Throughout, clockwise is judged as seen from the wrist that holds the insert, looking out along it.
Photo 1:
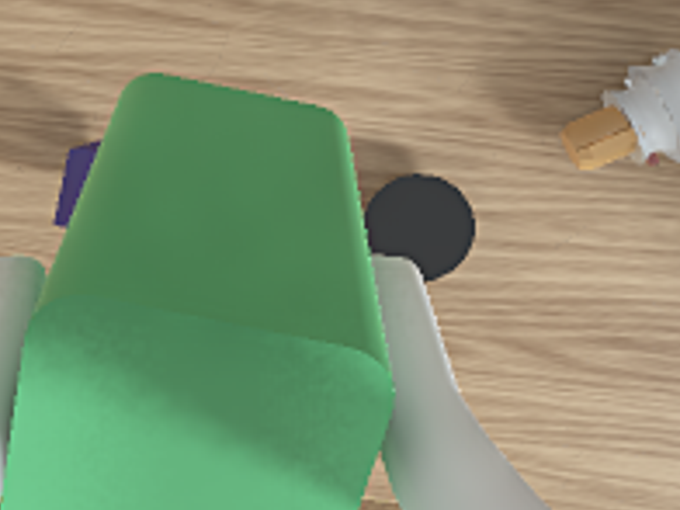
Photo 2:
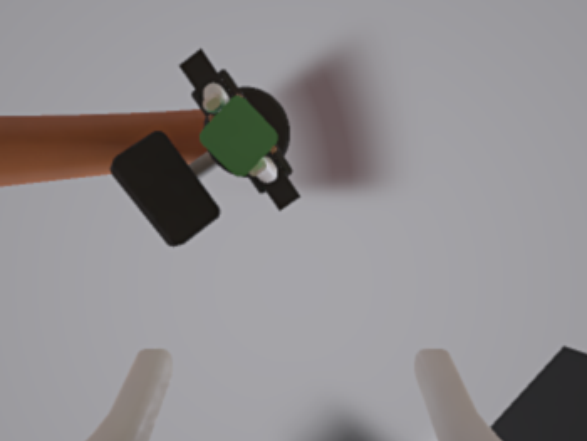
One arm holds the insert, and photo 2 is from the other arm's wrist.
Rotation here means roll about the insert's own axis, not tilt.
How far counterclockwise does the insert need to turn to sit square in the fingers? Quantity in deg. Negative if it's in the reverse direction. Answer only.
11
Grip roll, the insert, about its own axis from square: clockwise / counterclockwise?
clockwise
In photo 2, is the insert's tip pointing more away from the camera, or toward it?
toward
